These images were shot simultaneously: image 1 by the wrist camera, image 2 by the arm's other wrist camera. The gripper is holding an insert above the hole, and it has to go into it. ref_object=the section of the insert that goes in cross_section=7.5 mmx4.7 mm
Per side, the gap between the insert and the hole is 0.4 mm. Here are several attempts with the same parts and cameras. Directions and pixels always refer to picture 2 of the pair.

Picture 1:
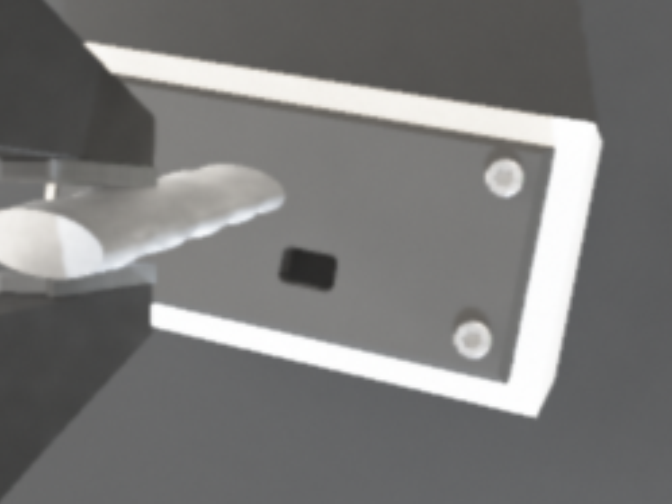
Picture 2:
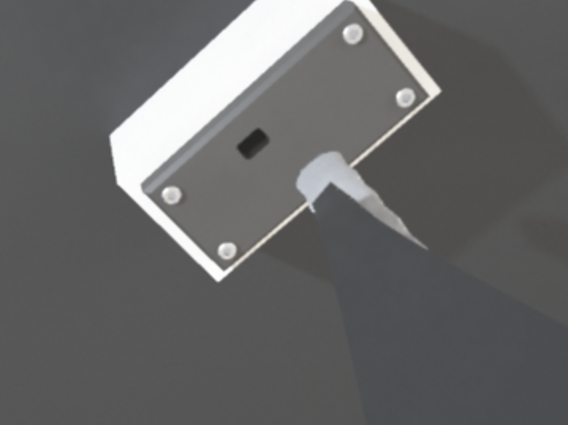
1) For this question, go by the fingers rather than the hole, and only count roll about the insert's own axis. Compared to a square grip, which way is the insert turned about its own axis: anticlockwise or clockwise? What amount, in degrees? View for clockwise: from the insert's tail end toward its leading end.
11° clockwise

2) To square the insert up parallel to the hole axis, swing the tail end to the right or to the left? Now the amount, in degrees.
5° right

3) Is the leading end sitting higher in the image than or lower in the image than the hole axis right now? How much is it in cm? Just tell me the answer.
0.24 cm lower

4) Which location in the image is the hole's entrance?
(253, 144)

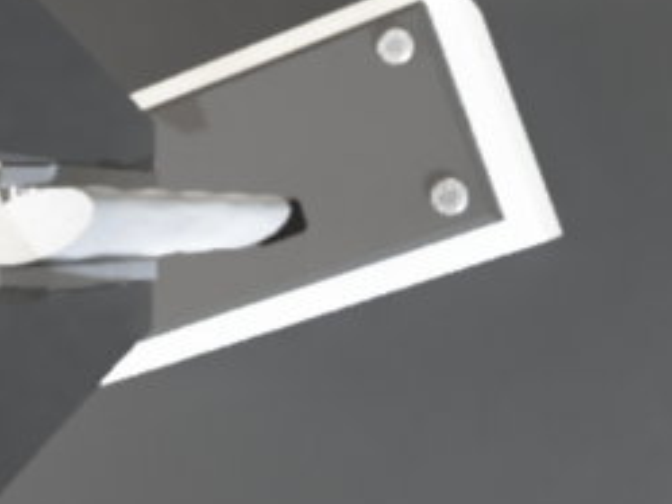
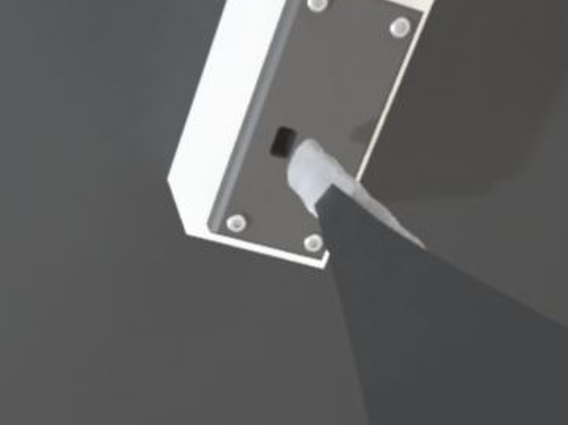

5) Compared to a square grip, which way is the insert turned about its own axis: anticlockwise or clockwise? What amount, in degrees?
20° anticlockwise

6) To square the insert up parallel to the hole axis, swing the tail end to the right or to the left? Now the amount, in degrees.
0°

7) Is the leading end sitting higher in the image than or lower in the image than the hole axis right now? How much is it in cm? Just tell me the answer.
0.00 cm

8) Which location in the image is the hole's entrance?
(283, 142)

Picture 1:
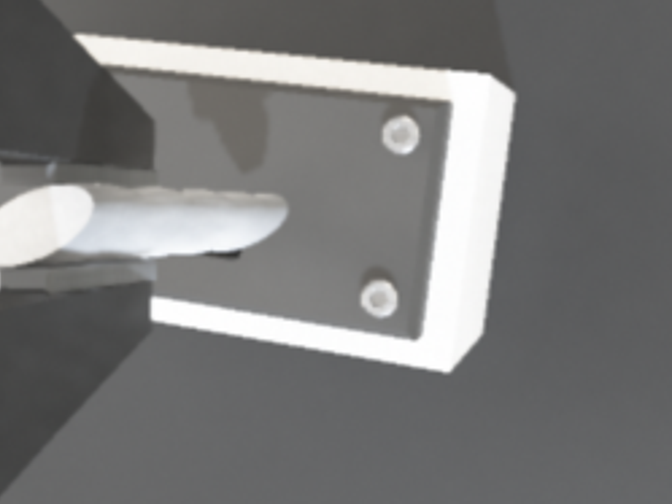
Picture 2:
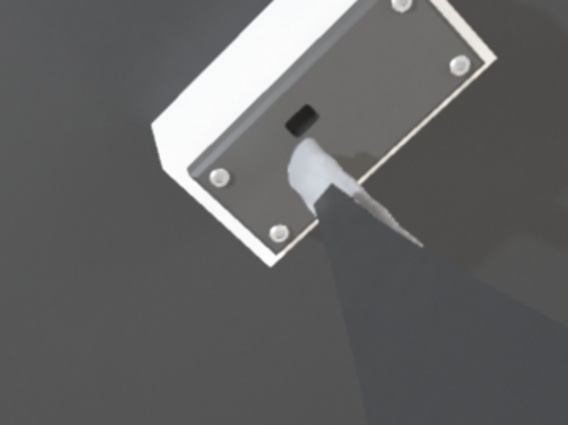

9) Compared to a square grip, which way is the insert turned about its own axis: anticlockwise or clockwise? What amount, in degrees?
23° anticlockwise

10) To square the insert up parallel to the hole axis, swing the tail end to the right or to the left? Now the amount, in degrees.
2° left

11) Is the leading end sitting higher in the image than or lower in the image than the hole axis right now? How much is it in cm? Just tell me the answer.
0.75 cm lower

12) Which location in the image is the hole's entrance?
(302, 121)

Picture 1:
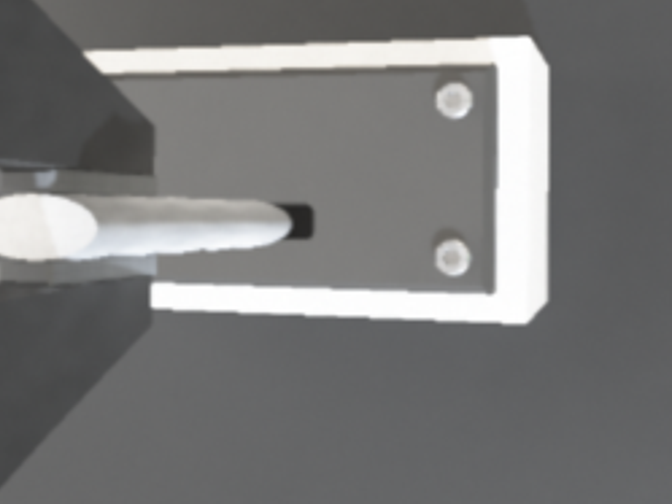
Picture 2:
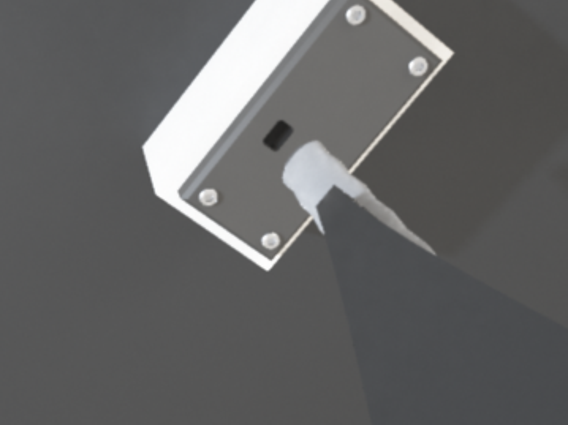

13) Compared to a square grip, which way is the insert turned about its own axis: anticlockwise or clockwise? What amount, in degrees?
0°

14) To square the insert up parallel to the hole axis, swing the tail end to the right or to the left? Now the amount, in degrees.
0°

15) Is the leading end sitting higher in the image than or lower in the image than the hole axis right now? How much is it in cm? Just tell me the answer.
0.00 cm

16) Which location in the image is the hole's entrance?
(278, 135)

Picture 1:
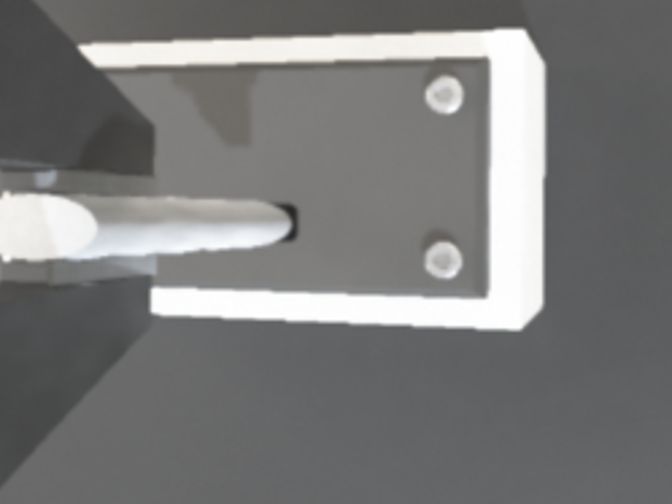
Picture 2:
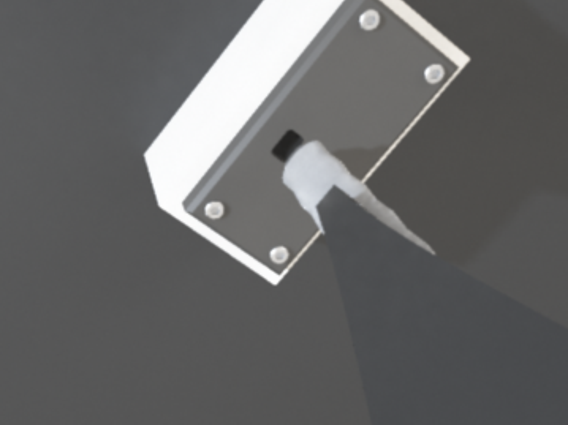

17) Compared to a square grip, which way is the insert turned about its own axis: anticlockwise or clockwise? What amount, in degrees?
0°

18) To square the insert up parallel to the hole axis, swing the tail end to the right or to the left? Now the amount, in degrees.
0°

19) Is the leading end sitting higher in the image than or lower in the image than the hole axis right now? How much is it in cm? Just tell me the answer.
0.00 cm

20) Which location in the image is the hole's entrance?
(287, 146)

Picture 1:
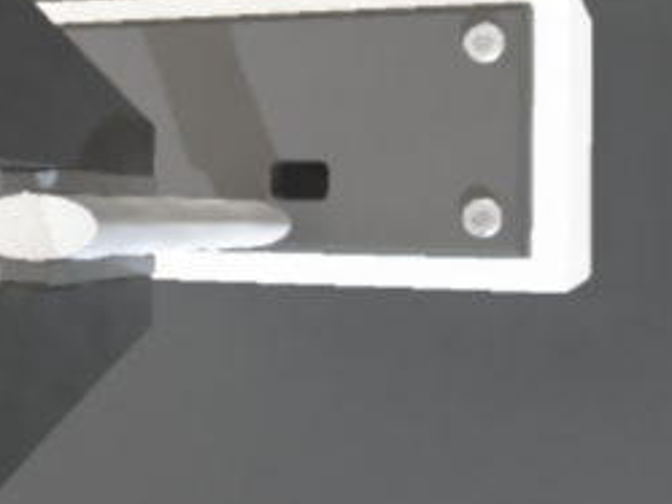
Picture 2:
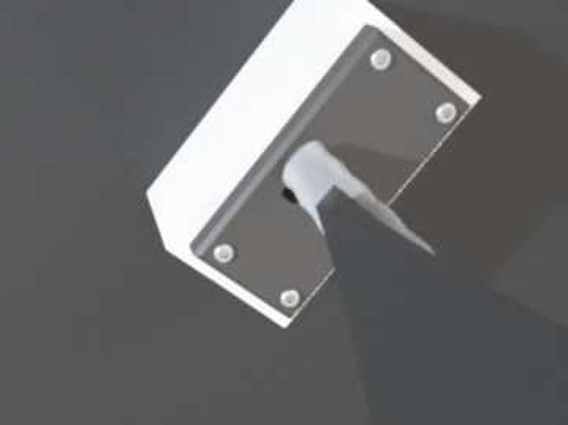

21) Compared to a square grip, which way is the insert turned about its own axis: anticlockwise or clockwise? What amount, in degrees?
0°

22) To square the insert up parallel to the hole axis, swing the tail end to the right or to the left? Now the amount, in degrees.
1° right

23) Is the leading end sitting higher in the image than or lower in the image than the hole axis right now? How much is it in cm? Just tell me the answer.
0.85 cm higher

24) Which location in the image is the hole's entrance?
(297, 187)
